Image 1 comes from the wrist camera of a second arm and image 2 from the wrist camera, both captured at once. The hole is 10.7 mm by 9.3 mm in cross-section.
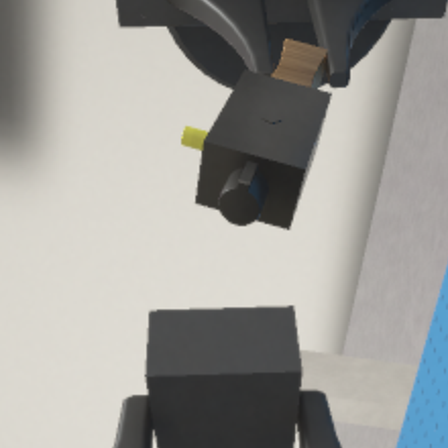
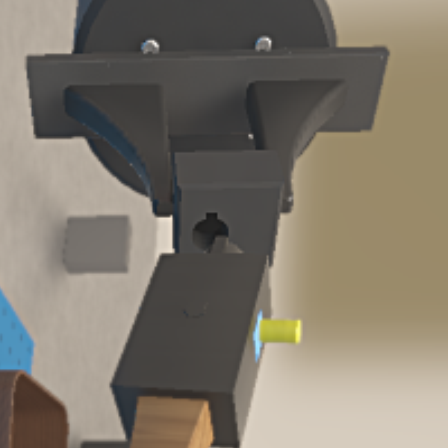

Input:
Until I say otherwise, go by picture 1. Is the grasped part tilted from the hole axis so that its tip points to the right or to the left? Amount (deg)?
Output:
Left, 16 degrees
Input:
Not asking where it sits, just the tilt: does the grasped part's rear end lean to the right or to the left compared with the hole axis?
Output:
Right
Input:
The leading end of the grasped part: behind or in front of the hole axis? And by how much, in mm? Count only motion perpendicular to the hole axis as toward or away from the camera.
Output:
In front, 12.5 mm
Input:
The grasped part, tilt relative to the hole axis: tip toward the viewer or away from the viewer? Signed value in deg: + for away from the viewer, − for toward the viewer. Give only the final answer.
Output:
-5
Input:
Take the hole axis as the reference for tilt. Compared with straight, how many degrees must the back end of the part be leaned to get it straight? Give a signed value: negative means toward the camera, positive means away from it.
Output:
-5°
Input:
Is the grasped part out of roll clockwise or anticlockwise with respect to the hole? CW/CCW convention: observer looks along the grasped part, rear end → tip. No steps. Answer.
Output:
Anticlockwise
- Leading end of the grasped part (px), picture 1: (238, 207)
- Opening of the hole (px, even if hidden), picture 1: (245, 353)
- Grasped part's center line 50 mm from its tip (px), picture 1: (285, 101)
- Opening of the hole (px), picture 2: (210, 234)
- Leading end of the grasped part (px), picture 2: (224, 258)
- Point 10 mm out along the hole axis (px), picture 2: (213, 258)
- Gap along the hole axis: 28.5 mm
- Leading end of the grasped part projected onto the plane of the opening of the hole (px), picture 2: (213, 187)
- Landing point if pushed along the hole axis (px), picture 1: (245, 306)
